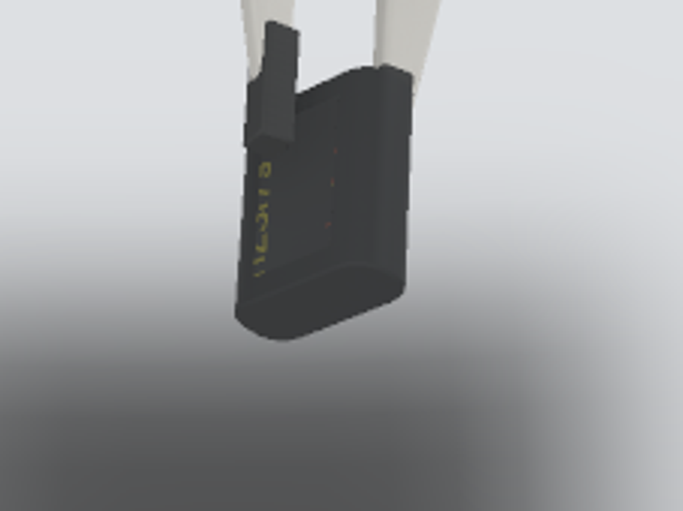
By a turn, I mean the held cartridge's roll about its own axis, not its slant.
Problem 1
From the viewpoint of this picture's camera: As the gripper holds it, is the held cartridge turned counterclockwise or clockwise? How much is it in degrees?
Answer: clockwise, 18 deg
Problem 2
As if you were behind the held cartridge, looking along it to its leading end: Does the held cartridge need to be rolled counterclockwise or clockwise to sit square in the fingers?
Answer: clockwise
